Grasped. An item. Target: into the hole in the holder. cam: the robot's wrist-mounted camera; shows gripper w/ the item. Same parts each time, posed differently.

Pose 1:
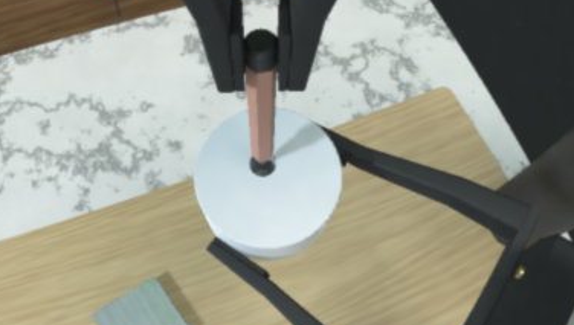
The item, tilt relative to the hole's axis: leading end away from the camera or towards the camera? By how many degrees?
0 deg
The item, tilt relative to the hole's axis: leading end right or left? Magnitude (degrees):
0 deg
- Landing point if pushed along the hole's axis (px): [262, 163]
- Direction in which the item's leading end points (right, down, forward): [-0.01, 0.45, 0.89]
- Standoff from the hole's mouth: 0 mm

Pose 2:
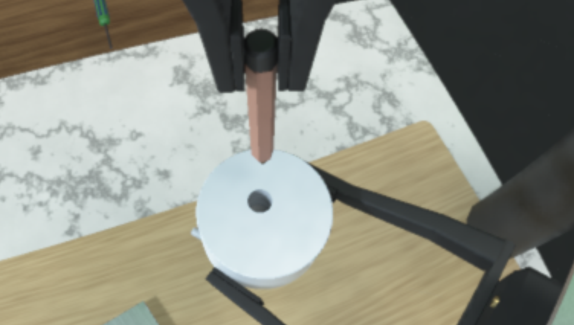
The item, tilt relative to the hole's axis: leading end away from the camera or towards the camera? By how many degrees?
Away, 3 deg
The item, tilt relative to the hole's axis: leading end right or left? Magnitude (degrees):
Right, 2 deg
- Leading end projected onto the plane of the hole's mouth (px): [260, 182]
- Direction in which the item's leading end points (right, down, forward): [-0.01, 0.45, 0.89]
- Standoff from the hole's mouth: 21 mm

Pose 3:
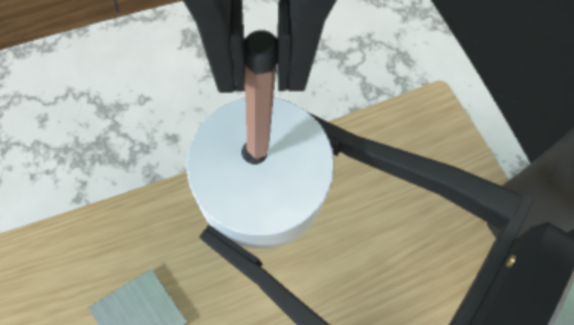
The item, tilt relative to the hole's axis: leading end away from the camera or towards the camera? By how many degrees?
Away, 1 deg
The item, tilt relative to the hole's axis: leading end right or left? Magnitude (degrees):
Left, 1 deg
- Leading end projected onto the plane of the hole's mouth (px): [257, 158]
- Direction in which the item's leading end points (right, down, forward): [-0.03, 0.43, 0.90]
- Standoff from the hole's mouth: 0 mm

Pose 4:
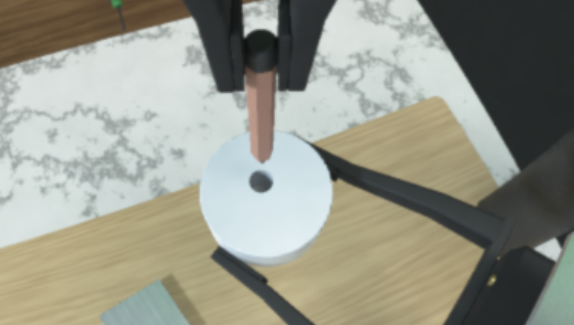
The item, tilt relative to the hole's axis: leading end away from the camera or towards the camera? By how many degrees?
0 deg
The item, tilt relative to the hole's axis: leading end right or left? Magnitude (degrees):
0 deg
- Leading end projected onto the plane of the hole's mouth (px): [262, 181]
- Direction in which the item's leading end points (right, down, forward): [-0.01, 0.45, 0.89]
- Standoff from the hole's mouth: 24 mm

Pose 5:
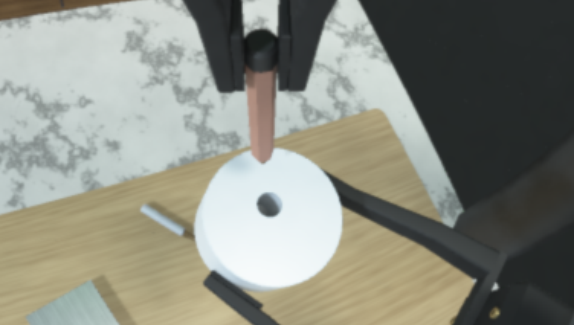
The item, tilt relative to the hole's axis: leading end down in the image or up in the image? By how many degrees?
Down, 1 deg
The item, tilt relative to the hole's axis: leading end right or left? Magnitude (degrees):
Right, 13 deg
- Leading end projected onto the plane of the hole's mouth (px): [257, 170]
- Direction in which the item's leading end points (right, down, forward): [-0.01, 0.45, 0.89]
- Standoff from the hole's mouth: 9 mm

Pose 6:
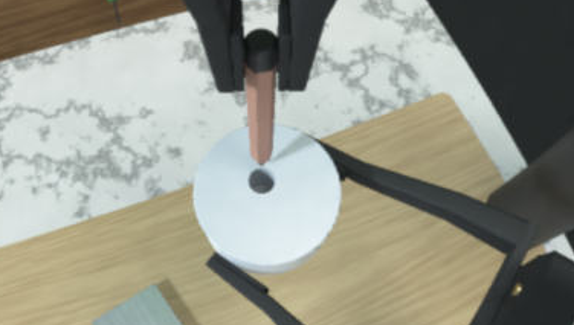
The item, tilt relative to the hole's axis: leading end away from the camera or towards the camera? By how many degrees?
0 deg
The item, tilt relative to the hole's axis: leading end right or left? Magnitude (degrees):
0 deg
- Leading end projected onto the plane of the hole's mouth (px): [261, 167]
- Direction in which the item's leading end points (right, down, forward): [-0.02, 0.46, 0.89]
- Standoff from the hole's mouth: 3 mm

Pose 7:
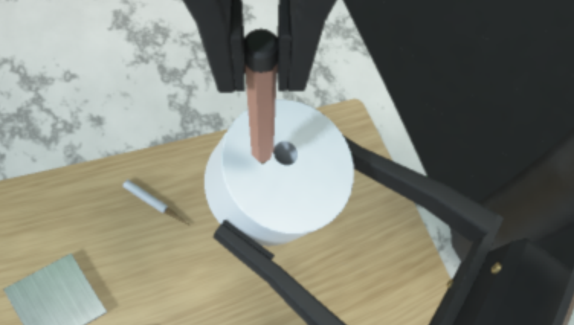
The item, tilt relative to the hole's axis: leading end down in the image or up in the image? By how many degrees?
Down, 1 deg
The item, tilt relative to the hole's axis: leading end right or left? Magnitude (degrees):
Right, 17 deg
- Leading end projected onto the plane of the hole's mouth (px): [258, 167]
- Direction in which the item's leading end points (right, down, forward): [-0.01, 0.45, 0.89]
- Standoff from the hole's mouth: 5 mm

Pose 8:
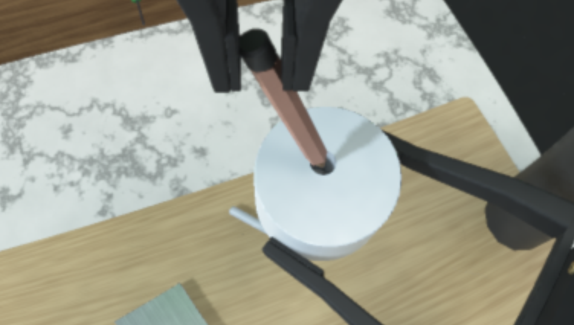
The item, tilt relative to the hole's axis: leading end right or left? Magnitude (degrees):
Right, 16 deg
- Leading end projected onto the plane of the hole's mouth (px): [323, 168]
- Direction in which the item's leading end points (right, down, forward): [0.27, 0.46, 0.84]
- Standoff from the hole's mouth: 2 mm
